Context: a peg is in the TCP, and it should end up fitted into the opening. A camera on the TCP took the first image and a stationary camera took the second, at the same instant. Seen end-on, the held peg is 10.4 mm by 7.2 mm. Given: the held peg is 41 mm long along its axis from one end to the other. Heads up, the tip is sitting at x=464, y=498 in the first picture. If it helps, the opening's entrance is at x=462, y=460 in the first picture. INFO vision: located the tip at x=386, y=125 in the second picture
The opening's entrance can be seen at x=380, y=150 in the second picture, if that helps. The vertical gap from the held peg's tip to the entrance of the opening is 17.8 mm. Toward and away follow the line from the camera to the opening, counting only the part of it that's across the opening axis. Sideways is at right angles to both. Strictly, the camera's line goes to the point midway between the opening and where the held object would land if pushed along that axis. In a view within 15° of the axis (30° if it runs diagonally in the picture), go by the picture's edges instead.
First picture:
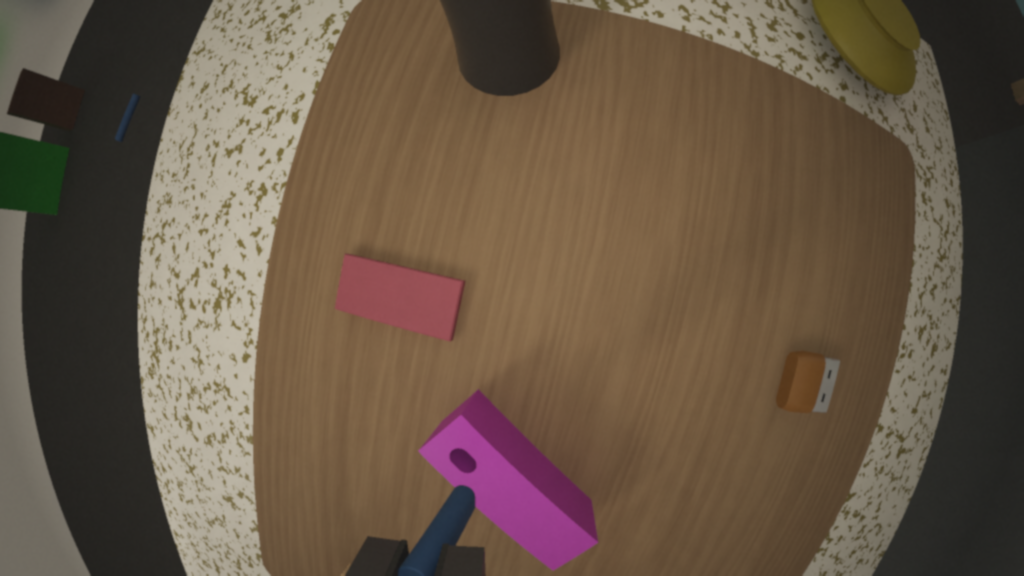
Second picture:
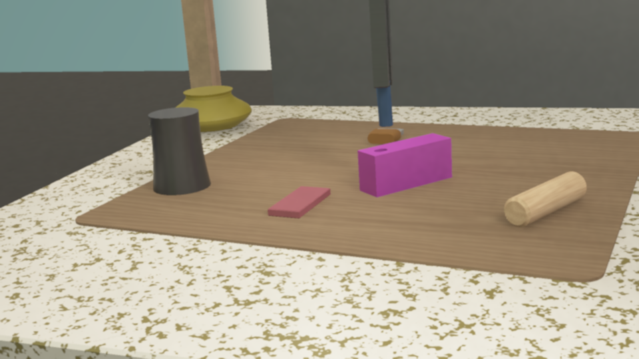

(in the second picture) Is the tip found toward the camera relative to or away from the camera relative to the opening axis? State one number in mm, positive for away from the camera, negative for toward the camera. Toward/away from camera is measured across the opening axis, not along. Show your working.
The second picture: tip at x=386, y=125, opening at x=380, y=150
The first picture: tip at x=464, y=498, opening at x=462, y=460
Let g be the gap along the axis, d the offset away from the second picture's camera, and s the offset to the right in the second picture
s ≈ 4.8 mm
In the second picture it looks 18.1 mm out along the axis: 0.97 g + 0.26 d = 18.1
In the first picture it looks 5.6 mm across the axis (right is positive): 0.84 d + 0.55 s = 5.6
Solving: g = 17.7 mm, d = 3.5 mm
=> 3.5

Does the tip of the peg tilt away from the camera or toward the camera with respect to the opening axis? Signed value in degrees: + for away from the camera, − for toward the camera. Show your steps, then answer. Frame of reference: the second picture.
If it were straight, the peg would be seen about 77° from end-on
It's seen about 73° from end-on
Its rear end leans 77 - 73 = 4° toward the camera, so its tip points away from the camera
=> 4

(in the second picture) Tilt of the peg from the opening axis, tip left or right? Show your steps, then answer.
Tip at x=386, y=125
20 mm back along its center line: x=384, y=99
If it were straight, that would be at x=385, y=98
The difference has a component of 0.9 px left
At about 1.37 px/mm, that's 0.9 / 1.37 = 0.7 mm
Its rear end leans asin(0.7 / 20) = 2° that way, so its tip points right
=> right

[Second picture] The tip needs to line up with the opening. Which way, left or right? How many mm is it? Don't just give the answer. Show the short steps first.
Tip at x=386, y=125, opening at x=380, y=150
Gap along the axis ≈ 17.8 mm
Pushed straight in, it lands at x=387, y=148
Its miss has a component of 6.5 px right
Scale that way ≈ 1.35 px/mm
Offset = 6.5 / 1.35 = 4.8 mm
=> 4.8 mm left

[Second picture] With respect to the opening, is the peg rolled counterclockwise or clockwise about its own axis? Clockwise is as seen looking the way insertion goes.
clockwise

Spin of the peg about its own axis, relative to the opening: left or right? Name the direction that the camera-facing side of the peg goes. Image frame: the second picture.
left

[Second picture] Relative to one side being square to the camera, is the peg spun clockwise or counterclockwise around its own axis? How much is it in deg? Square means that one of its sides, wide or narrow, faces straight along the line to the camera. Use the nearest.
Hard to tell from this view: somewhere between 29° clockwise and 4° counterclockwise. I'd look again from closer, or from another side.
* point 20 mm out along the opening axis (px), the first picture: x=448, y=489
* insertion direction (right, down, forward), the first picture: [0.10, -0.02, 0.99]
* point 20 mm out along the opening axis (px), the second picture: x=379, y=123
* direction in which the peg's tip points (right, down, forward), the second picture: [0.10, 0.93, 0.35]
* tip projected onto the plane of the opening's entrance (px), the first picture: x=475, y=472

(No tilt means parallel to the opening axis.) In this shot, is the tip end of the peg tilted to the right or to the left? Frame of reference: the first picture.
It's tilted to the right.

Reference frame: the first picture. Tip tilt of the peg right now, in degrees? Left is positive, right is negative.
-4°

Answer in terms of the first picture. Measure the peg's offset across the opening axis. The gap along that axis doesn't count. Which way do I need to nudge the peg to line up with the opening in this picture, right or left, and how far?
Left, 5.6 mm

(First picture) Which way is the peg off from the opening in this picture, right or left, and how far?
Right, 5.6 mm
